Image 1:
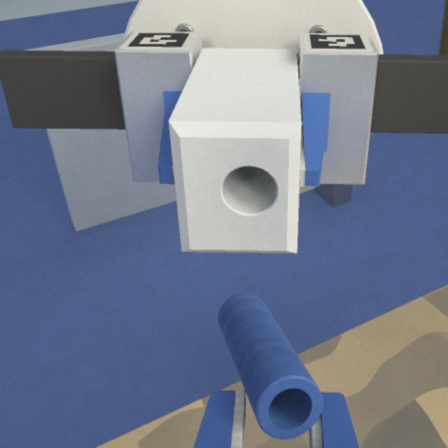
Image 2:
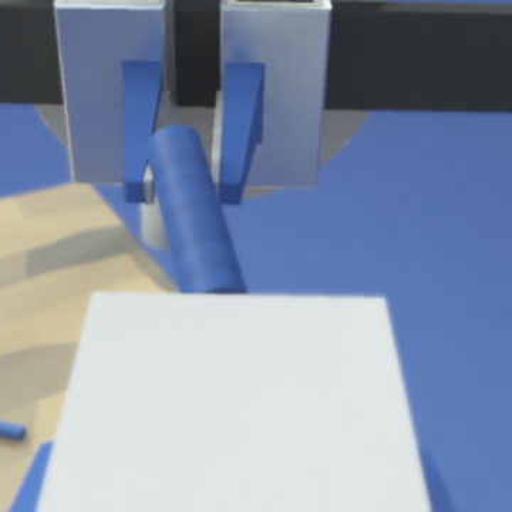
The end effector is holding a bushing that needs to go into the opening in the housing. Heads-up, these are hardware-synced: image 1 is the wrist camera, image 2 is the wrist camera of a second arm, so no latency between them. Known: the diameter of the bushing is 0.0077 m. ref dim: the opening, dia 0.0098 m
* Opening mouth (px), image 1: (249, 191)
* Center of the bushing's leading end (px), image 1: (242, 316)
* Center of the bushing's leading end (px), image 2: (217, 305)
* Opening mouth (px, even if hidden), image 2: (209, 389)
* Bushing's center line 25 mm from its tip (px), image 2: (174, 148)
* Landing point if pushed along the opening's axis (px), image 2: (209, 462)
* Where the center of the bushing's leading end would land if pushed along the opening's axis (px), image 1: (250, 235)
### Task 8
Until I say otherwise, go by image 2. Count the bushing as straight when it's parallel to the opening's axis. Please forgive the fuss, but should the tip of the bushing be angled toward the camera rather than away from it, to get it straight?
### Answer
Yes
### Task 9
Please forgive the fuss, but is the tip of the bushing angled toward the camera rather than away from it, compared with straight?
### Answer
No
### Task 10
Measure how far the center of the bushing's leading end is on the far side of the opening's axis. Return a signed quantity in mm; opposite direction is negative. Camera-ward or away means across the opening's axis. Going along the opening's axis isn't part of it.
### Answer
9.5
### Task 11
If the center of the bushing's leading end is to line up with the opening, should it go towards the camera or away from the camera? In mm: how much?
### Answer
Towards, 9.5 mm
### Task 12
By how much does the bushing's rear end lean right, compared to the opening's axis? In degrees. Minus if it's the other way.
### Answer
-16
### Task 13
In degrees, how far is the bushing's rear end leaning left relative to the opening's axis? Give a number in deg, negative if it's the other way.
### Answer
16
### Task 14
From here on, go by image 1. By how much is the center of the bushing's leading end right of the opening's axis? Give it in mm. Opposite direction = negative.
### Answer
1.0
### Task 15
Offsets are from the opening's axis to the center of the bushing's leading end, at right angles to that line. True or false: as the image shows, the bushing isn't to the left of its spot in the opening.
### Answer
True
